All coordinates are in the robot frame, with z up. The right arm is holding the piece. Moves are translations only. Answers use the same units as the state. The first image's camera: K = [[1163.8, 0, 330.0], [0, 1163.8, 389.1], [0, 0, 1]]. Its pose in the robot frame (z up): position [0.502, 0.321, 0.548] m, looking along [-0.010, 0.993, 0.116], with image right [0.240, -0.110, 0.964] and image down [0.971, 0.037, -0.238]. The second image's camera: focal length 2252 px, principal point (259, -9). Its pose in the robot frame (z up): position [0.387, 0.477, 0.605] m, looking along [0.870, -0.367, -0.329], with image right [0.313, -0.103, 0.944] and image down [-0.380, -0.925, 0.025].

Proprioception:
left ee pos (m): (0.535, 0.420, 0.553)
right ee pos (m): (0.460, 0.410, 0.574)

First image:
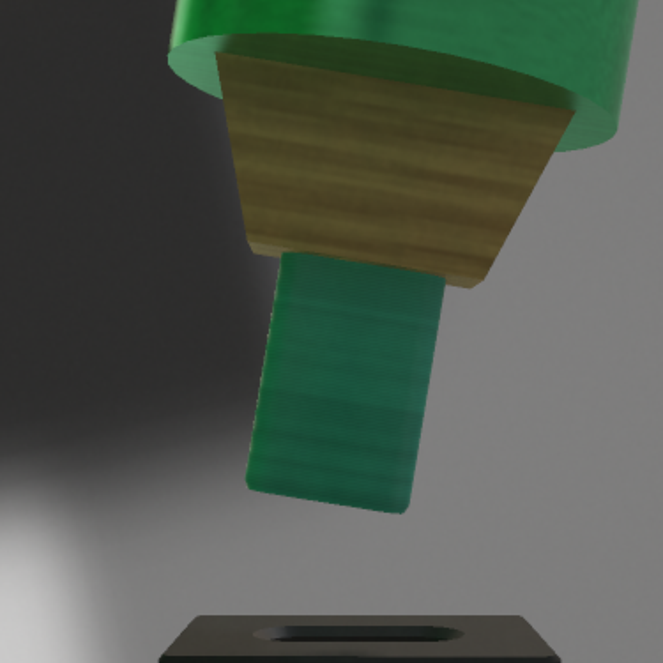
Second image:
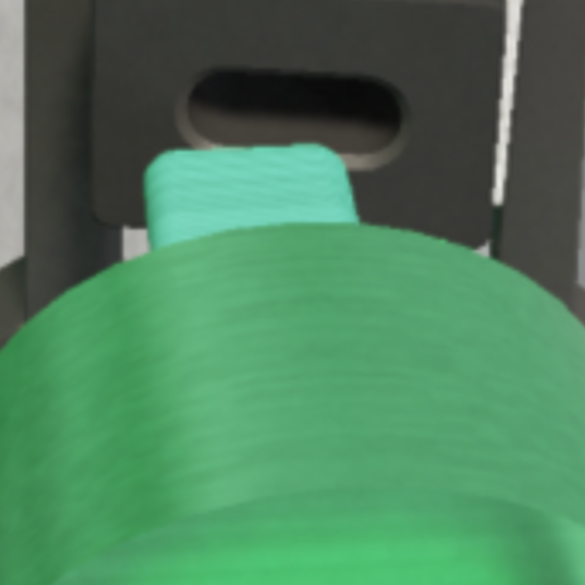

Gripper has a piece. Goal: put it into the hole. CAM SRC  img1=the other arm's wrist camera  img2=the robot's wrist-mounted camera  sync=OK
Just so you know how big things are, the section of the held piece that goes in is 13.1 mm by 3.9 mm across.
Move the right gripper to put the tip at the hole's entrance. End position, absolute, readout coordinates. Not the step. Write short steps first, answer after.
Now at (0.460, 0.410, 0.574)
Move by (0.011, -0.001, 0.000)
x: 0.460 + 0.011 = 0.471
y: 0.410 - 0.001 = 0.409
z: 0.574 + 0.000 = 0.574
Final answer: (0.471, 0.409, 0.574)
